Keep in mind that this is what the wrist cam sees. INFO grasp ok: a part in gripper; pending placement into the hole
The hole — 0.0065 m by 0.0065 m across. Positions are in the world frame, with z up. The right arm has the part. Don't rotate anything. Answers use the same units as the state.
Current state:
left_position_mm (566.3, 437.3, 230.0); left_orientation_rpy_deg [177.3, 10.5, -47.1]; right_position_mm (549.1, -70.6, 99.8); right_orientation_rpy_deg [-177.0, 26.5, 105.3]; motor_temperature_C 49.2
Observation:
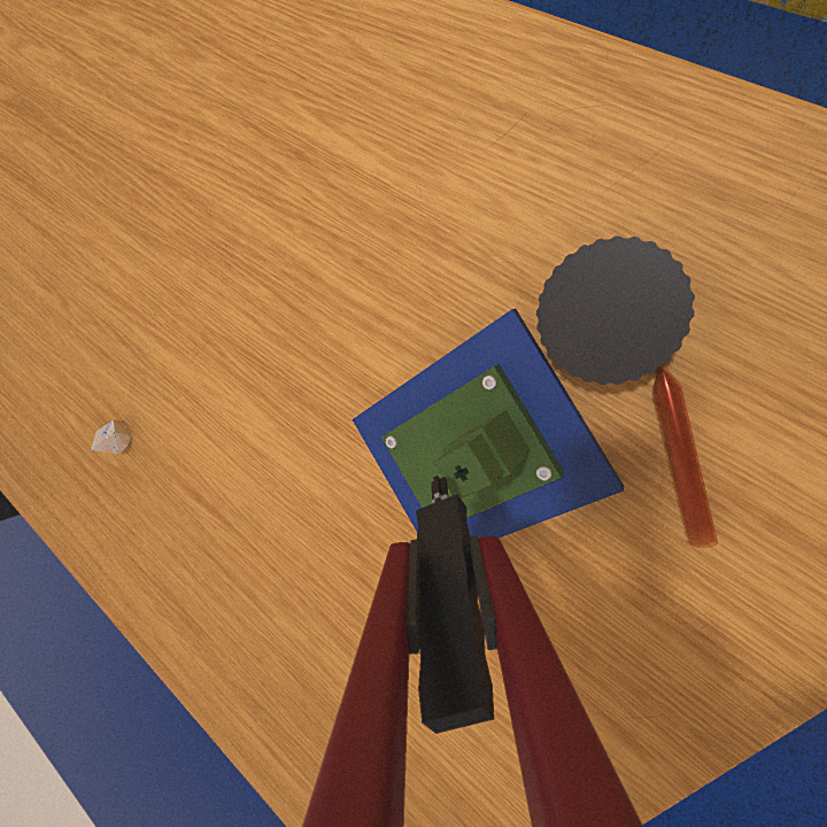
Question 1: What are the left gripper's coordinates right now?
(566.3, 437.3, 230.0)
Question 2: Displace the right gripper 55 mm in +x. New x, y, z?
(604.1, -70.6, 99.8)
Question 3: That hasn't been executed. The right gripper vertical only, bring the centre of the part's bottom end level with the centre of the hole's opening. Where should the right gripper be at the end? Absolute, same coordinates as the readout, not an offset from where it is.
(549.1, -70.6, 87.1)
